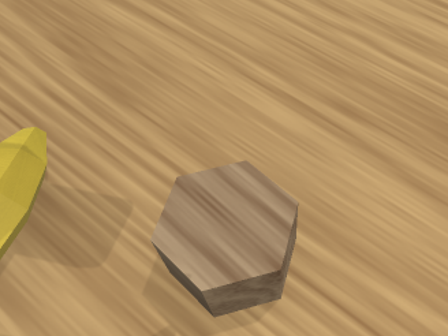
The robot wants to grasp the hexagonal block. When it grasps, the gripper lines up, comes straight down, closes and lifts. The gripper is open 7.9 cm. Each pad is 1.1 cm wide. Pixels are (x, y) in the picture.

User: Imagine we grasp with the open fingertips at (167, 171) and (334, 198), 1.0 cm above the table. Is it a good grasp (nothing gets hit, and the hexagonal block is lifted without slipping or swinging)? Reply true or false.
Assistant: false
